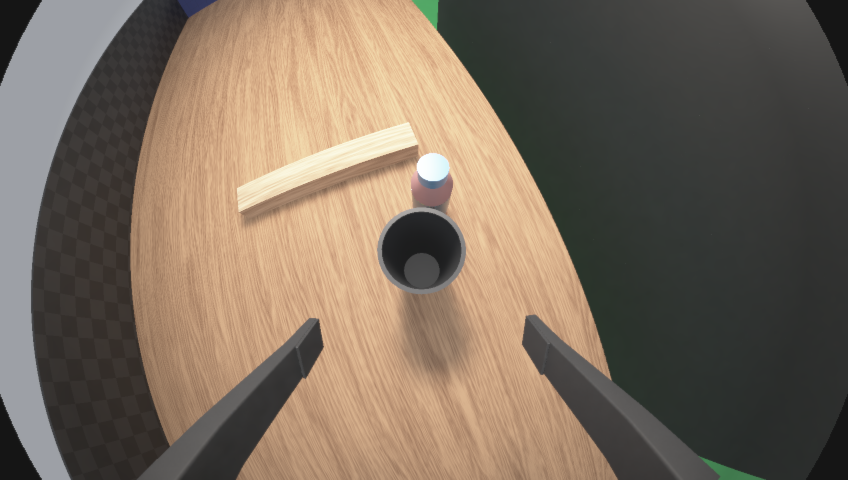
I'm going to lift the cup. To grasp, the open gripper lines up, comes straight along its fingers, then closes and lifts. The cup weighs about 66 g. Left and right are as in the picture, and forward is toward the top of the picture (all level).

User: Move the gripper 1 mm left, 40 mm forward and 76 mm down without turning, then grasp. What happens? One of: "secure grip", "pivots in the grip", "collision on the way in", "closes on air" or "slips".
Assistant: secure grip
